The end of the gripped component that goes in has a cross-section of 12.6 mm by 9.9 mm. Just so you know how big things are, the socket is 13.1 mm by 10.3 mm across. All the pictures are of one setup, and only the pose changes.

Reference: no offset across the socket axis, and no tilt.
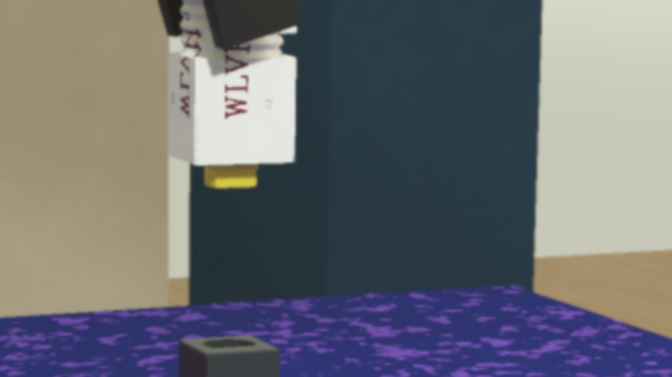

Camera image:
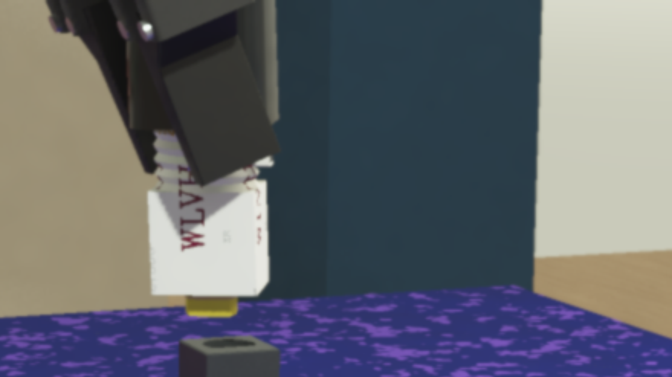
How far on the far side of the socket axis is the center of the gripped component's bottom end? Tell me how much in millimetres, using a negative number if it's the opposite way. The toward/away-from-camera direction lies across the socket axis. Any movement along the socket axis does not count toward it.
1.1

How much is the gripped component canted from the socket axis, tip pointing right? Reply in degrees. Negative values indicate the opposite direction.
2.3

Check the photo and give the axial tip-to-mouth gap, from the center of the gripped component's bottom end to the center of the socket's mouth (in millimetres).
7.4 mm

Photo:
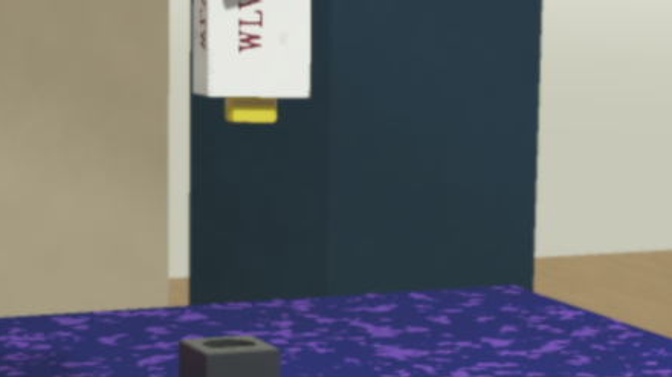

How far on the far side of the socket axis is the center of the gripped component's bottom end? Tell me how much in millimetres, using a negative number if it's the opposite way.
23.0

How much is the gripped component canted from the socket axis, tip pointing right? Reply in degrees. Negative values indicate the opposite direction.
0.2

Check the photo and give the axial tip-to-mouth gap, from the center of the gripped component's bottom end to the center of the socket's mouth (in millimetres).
52.7 mm

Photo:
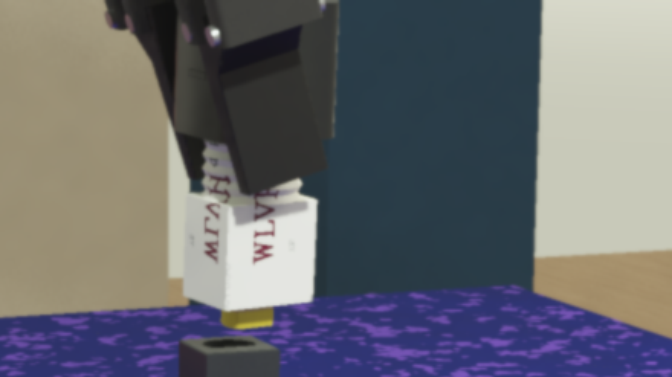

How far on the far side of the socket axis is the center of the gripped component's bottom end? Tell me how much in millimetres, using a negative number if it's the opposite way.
-4.8

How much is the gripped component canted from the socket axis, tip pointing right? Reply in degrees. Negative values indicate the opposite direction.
-1.5

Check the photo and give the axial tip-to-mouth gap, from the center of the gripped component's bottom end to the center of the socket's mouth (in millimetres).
5.9 mm

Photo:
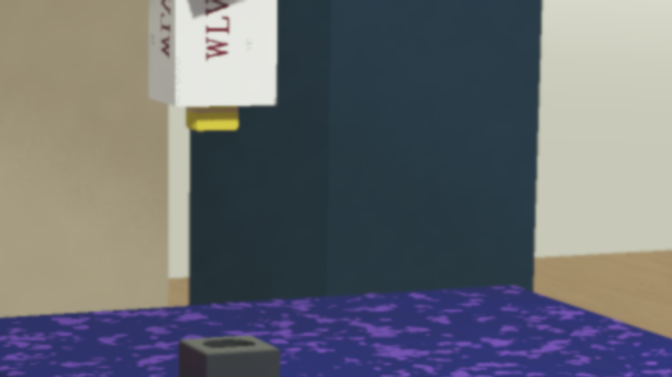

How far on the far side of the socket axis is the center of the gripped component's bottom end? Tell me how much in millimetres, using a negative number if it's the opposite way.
0.0

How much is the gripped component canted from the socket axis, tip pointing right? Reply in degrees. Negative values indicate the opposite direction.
0.0

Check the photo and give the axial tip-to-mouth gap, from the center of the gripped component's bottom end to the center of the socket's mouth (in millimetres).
53.4 mm

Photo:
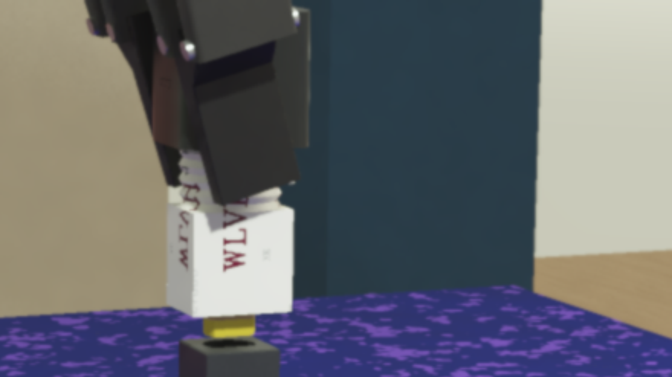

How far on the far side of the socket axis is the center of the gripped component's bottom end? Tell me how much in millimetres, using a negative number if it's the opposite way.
0.1

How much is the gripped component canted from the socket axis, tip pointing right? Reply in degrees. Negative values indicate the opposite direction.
0.0

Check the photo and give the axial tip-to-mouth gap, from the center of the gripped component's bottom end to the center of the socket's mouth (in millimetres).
2.6 mm

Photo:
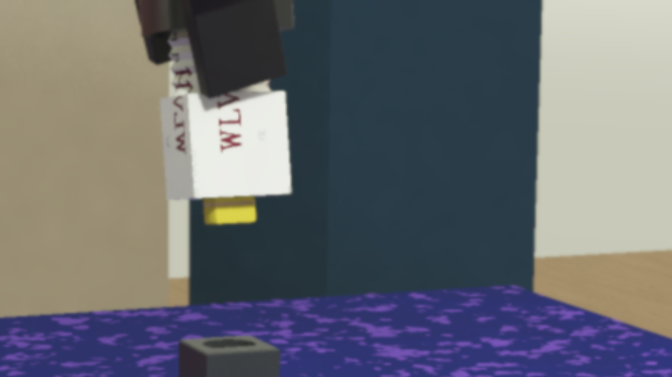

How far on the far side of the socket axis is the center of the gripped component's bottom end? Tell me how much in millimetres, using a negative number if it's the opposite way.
11.4

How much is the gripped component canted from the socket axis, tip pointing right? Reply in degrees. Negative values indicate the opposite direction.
4.2

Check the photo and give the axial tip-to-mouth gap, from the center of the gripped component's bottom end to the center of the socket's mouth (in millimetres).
28.5 mm

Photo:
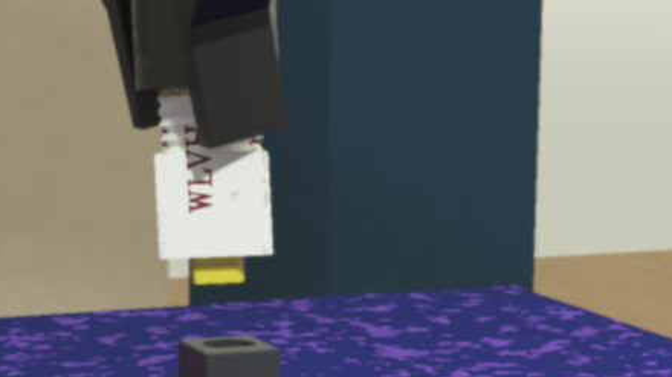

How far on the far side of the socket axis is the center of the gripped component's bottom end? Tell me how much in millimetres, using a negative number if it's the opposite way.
-0.7

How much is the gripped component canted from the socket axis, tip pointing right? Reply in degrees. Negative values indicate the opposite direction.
3.3

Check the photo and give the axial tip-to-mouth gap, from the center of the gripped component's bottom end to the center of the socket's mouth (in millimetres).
15.4 mm
